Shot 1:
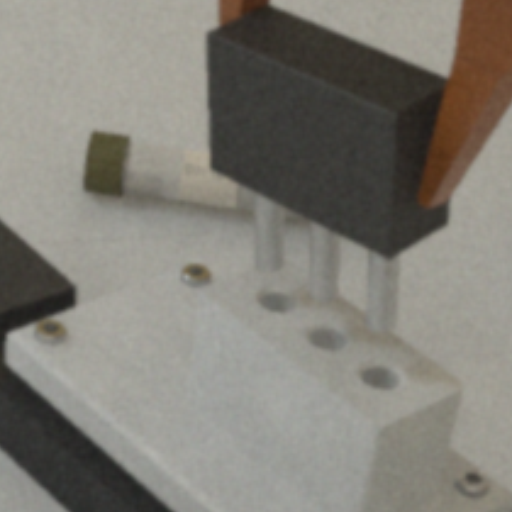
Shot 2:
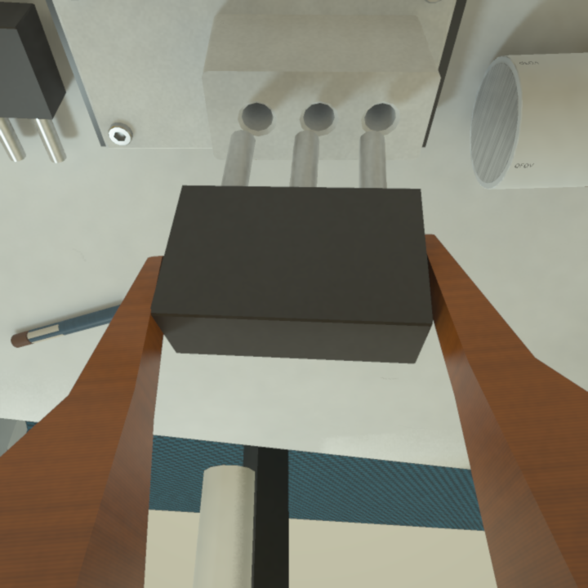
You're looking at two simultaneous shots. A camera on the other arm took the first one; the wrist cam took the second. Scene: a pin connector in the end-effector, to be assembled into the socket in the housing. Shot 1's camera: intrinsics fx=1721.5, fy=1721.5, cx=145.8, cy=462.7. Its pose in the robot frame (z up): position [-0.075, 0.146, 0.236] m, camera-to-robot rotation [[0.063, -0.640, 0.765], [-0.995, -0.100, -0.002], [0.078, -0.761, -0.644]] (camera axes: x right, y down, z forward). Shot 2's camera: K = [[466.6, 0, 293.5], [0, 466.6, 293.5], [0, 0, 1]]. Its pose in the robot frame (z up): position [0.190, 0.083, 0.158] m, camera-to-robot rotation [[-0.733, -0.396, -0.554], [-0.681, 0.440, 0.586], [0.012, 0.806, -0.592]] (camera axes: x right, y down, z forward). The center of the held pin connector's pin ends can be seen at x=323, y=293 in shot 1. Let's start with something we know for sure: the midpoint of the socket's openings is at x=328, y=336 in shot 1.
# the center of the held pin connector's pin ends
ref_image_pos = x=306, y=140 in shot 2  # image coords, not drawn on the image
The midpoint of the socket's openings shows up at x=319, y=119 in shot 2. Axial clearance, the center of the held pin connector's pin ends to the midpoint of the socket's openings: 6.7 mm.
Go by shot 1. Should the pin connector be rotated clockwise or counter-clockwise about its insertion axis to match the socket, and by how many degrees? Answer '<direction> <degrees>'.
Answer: clockwise 4
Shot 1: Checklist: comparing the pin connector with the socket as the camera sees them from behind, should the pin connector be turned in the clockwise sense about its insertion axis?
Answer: Yes
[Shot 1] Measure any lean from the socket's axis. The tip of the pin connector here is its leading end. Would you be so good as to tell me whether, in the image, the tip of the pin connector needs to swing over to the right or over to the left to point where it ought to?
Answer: It needs to swing 7° over to the left.
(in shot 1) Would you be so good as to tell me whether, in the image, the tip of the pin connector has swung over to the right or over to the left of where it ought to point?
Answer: It has swung 7° over to the right.
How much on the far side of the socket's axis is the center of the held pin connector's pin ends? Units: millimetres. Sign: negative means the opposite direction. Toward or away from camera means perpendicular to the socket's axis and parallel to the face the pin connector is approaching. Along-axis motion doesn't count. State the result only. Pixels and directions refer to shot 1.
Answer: 1.7
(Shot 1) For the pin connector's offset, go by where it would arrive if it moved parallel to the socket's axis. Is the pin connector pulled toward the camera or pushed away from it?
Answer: pushed
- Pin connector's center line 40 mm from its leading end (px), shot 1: x=328, y=61
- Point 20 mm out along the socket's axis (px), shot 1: x=348, y=229
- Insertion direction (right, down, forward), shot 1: [-0.08, 0.76, 0.64]
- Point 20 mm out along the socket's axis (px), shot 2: x=324, y=188
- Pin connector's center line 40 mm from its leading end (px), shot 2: x=290, y=335
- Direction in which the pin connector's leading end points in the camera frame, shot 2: [0.07, -0.86, 0.51]
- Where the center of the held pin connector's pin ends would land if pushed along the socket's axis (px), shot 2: x=305, y=119
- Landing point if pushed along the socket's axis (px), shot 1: x=317, y=328
